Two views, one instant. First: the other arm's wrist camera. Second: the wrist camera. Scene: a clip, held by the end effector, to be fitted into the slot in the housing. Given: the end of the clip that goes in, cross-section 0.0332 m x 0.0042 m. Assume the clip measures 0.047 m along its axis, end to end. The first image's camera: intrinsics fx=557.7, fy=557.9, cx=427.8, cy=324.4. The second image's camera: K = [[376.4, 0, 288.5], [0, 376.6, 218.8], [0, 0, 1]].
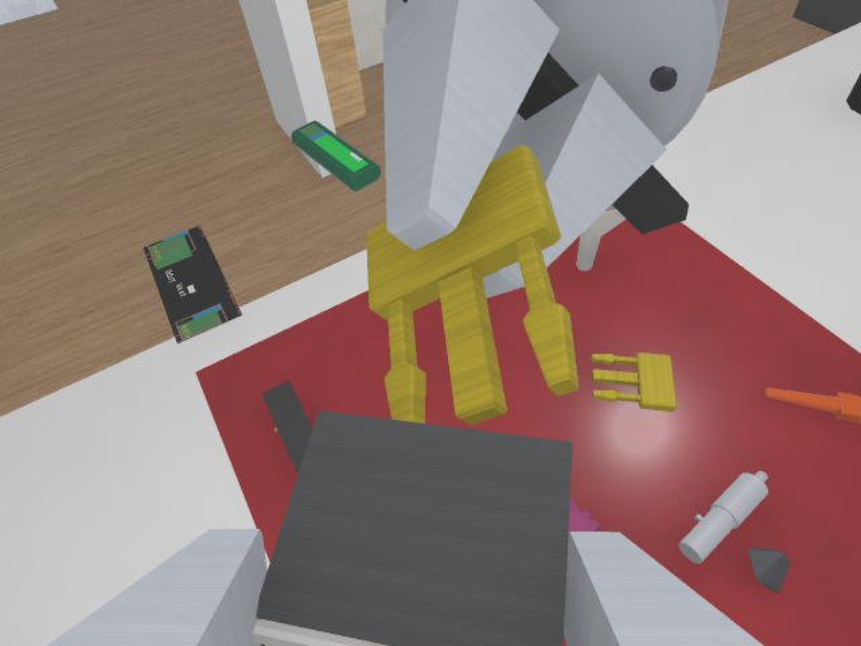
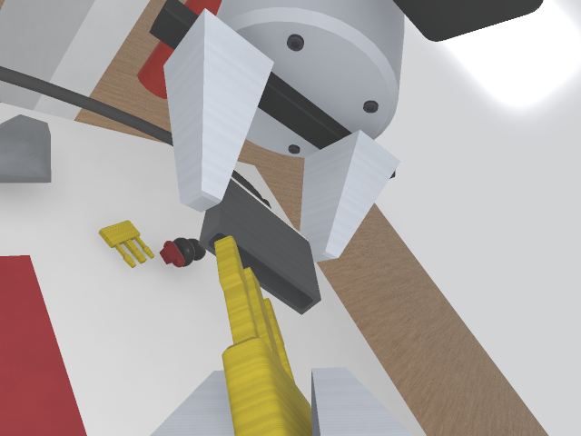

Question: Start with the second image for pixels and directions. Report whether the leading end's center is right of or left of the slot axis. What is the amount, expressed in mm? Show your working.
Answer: Leading end at (245, 276), slot at (263, 274)
Gap along the axis ≈ 4.2 mm
Pushed straight in, it lands at (246, 265)
Its miss has a component of 17.5 px left
Scale that way ≈ 3.89 px/mm
Offset = 17.5 / 3.89 = 4.5 mm
Answer: Left, 4.5 mm
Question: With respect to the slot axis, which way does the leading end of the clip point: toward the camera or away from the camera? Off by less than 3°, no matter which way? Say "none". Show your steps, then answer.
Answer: If it were straight, the clip would be seen about 40° from end-on
It's seen about 51° from end-on
Its back end leans 51 - 40 = 11° away from the camera, so its leading end points toward the camera
Answer: Toward
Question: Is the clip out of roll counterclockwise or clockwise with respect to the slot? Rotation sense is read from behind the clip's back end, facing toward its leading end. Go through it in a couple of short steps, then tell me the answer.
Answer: Across its leading end, its midline runs from (238, 279) to (253, 273)
Matched to the slot, that would run from (240, 281) to (251, 271)
So it's rolled about 27° clockwise
Answer: Clockwise
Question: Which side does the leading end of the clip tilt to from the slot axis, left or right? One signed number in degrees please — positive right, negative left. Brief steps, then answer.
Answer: Leading end at (245, 276)
30 mm back along its center line: (276, 396)
If it were straight, that would be at (241, 386)
The difference has a component of 34.9 px right
At about 5.46 px/mm, that's 34.9 / 5.46 = 6.4 mm
Its back end leans asin(6.4 / 30) = 12° that way, so its leading end points left
Answer: -12
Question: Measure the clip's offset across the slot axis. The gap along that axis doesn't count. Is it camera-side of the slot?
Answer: Yes.
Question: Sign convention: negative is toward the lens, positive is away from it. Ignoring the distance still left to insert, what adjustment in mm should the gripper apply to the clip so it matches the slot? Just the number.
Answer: 2.8
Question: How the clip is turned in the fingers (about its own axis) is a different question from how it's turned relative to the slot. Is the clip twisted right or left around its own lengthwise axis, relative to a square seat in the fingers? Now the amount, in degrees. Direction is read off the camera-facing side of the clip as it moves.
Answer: Left, 15°
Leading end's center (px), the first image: (481, 416)
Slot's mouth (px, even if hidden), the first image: (442, 436)
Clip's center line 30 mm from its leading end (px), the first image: (457, 264)
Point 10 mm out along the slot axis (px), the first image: (453, 376)
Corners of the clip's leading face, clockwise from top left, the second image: (213, 242), (231, 234), (271, 303), (257, 309)
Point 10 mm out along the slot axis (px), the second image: (264, 301)
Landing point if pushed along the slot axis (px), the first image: (478, 443)
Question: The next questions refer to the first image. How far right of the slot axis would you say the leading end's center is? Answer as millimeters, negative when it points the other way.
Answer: +5.3
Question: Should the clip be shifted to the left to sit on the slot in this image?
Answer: Yes
